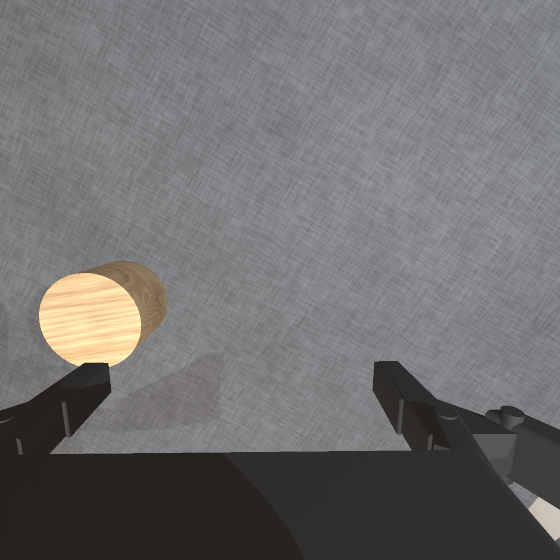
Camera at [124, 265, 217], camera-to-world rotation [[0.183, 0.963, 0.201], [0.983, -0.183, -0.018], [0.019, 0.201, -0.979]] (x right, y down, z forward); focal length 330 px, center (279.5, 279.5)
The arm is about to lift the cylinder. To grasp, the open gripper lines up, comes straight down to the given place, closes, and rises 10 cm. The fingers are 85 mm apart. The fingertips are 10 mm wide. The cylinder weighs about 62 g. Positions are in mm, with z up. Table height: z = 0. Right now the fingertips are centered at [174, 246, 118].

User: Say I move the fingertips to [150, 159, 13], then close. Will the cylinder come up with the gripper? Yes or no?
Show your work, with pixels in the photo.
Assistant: Open fingertips: [45, 285] and [182, 285]
Their height above the table: 13 mm
Way in: clear.
The fingers overlap it by 32 mm from their tips.
Width at the pads: 50 mm
Once gripped, the pads press on it about 20° from head-on.
Weight: about 62 g
Center of mass: [110, 310], 14 mm horizontally from the middle of where it's gripped
The pads can hold that.
Answer: Yes

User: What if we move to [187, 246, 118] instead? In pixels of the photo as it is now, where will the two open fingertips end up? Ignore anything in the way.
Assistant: [123, 414] and [379, 411]

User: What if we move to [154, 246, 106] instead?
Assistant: [112, 309] and [355, 308]
